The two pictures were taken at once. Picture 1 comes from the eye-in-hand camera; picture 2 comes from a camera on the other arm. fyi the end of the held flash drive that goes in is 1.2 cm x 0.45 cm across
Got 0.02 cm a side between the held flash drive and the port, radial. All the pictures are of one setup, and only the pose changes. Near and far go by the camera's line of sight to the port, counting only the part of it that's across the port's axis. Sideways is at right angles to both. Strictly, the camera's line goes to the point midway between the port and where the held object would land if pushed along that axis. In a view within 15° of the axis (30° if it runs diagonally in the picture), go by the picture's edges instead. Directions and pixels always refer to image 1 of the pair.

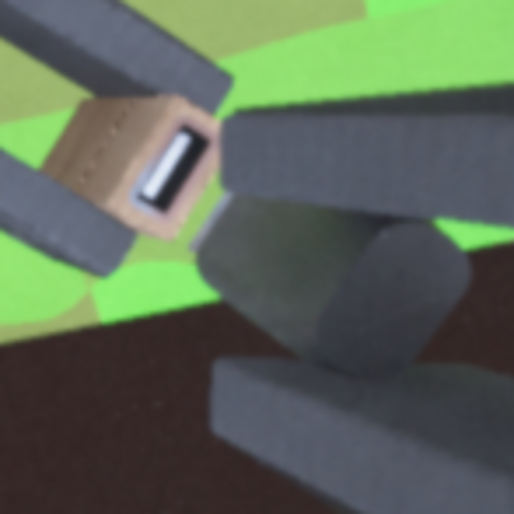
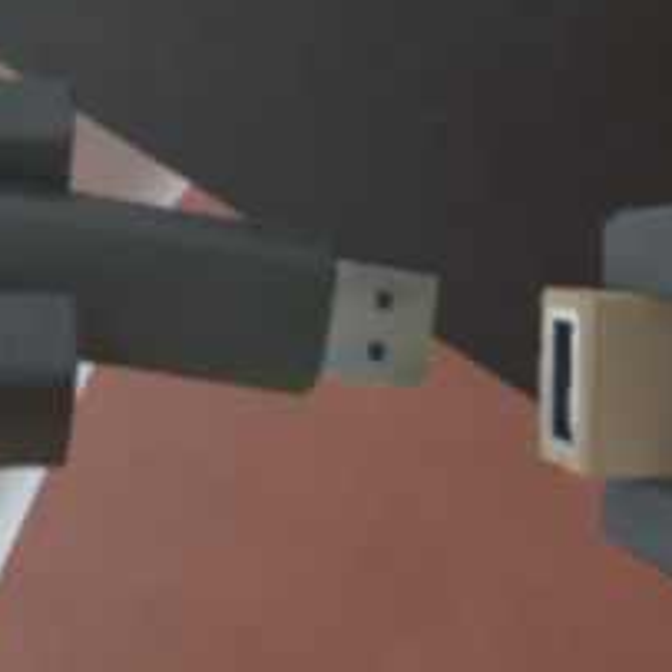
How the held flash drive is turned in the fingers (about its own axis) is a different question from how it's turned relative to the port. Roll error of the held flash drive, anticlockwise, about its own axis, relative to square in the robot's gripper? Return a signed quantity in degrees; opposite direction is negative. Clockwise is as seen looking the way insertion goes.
-30

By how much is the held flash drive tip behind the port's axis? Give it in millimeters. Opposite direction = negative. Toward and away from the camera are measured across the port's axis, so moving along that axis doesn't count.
2

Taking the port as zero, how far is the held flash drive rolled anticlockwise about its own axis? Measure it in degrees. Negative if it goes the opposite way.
1

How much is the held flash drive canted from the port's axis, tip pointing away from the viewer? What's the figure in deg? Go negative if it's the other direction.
11

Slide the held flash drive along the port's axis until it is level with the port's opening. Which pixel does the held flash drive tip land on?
x=182, y=210

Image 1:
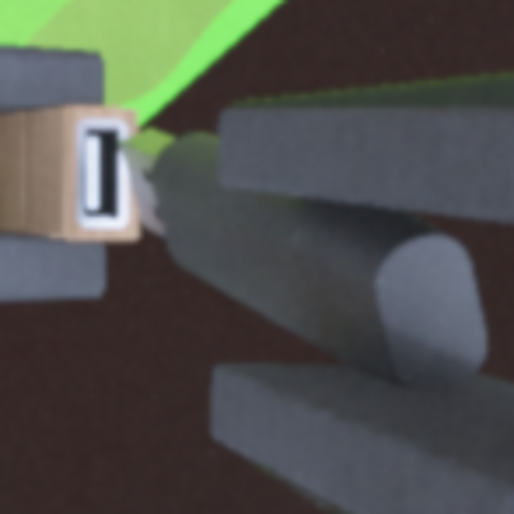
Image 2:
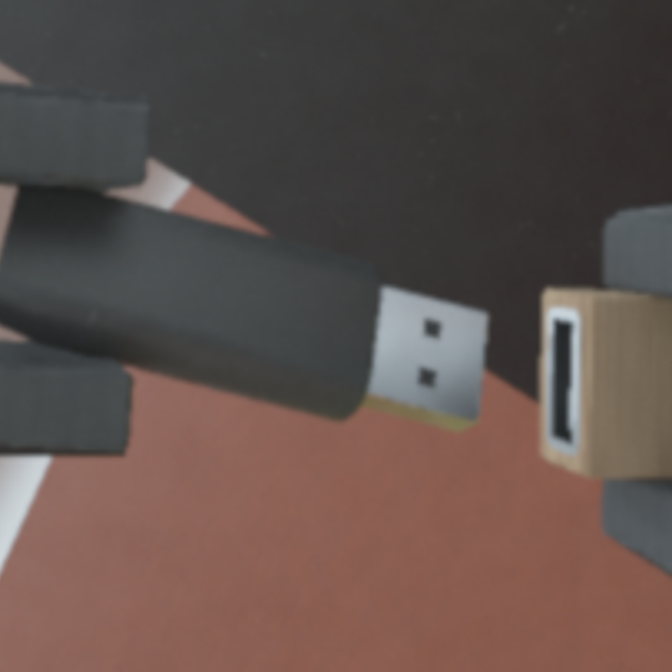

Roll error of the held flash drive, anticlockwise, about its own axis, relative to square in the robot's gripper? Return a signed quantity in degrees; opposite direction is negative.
22

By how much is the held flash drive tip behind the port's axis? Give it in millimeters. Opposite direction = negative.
2

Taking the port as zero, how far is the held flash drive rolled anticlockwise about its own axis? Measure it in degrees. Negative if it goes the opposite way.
22

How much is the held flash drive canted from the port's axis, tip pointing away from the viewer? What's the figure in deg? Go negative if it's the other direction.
0

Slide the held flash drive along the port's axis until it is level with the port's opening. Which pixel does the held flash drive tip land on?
x=113, y=176

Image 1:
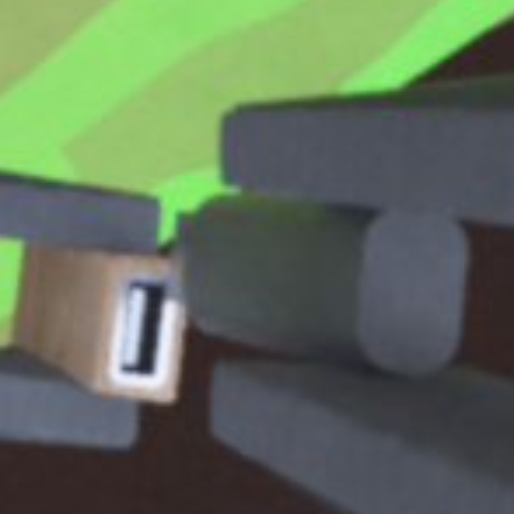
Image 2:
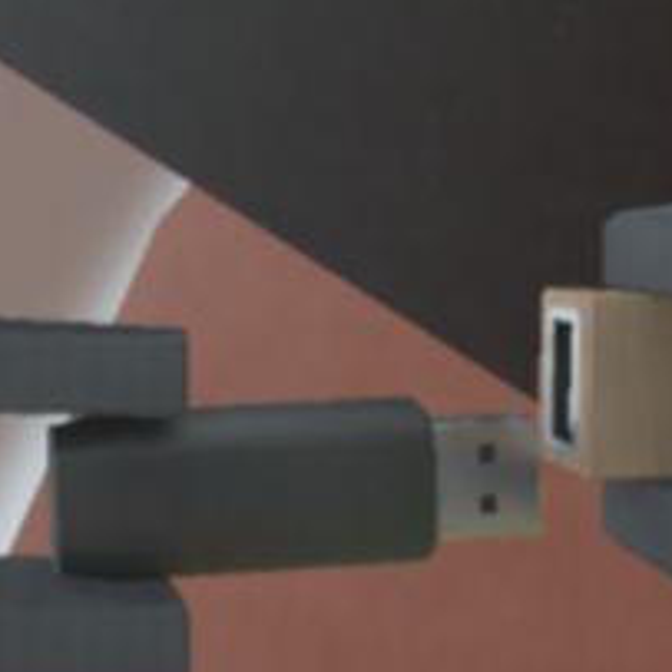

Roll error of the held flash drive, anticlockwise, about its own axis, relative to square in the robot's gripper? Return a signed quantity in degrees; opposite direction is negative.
-6

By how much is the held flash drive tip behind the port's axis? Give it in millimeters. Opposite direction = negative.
2

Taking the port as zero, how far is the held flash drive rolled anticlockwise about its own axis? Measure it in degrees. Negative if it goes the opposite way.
-1

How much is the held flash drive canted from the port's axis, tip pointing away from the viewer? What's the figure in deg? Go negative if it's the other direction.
5

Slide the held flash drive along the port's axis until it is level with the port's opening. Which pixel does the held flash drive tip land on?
x=182, y=256

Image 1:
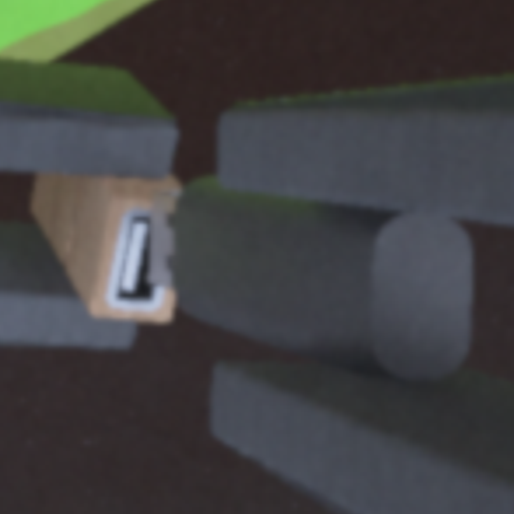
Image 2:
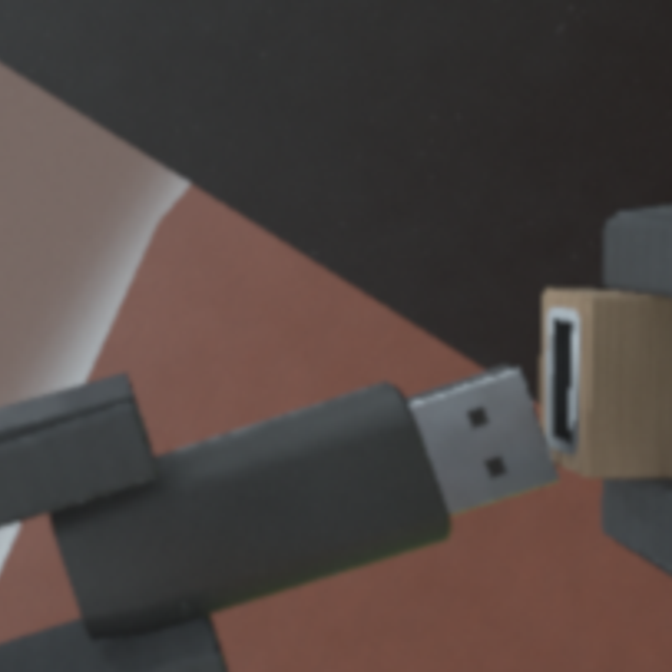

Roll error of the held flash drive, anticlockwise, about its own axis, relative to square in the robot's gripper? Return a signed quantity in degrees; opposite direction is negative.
0

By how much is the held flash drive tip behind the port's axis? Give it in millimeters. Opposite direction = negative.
-2

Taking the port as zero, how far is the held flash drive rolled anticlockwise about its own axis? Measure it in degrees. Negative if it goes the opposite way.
2

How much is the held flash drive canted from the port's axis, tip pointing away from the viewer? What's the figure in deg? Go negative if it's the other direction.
13

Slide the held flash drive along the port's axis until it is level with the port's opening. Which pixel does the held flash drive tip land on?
x=161, y=230
